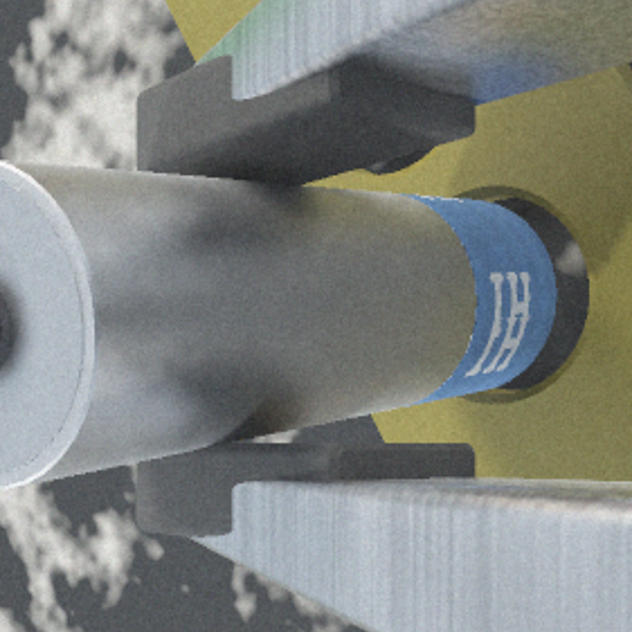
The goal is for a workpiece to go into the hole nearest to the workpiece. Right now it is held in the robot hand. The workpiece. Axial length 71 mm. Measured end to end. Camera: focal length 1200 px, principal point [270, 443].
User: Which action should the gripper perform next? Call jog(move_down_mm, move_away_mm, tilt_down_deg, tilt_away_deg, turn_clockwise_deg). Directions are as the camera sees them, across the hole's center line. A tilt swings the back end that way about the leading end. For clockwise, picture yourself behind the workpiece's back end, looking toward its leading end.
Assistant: jog(0.1, -0.1, 0, 0, 0)

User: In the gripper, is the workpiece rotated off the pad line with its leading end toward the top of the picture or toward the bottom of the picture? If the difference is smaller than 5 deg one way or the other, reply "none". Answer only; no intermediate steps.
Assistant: up

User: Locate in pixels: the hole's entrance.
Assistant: [490, 296]

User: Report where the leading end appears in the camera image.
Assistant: [467, 296]

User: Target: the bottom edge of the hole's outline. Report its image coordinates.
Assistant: [494, 394]

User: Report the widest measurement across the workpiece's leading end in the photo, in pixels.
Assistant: 191

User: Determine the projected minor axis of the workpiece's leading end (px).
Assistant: 172

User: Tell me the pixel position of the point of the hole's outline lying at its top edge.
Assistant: [486, 196]

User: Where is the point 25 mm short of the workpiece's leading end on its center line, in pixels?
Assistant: [348, 304]

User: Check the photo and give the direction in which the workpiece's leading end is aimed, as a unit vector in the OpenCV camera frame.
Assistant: [0.58, -0.13, 0.81]

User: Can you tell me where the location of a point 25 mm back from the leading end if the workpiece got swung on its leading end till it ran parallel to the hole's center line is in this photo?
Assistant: [348, 304]

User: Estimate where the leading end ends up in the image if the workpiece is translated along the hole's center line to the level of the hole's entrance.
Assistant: [489, 295]

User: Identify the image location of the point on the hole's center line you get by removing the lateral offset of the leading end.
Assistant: [468, 297]

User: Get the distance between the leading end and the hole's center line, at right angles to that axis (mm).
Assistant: 0

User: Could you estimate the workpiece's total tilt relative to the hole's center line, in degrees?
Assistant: 0.0
